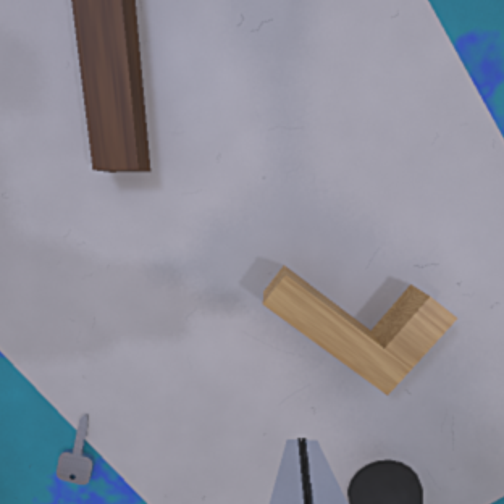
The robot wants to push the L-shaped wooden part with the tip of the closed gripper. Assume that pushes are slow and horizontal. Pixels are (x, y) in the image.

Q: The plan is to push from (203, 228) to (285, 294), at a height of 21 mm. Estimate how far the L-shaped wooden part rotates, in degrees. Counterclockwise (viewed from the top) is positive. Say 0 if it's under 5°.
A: 0
